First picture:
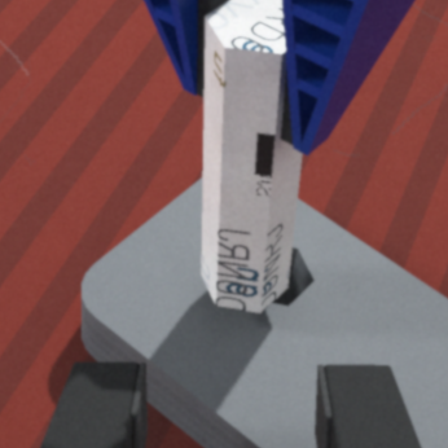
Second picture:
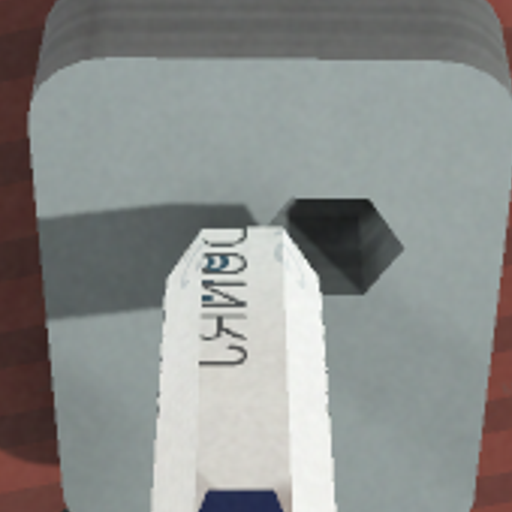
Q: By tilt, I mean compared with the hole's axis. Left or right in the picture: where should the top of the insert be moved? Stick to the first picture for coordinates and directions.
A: Right

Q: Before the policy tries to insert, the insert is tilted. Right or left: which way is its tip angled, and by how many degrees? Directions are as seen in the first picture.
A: Right, 5 degrees

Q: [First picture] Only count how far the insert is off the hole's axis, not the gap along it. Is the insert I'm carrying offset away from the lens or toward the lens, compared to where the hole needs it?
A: It's offset toward the lens.

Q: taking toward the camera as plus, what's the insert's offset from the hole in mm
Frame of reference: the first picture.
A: +7.1 mm

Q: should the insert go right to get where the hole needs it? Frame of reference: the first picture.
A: yes

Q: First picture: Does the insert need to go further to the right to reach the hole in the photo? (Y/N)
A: Y

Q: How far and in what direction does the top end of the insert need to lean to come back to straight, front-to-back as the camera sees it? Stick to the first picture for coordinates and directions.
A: 4° toward the camera
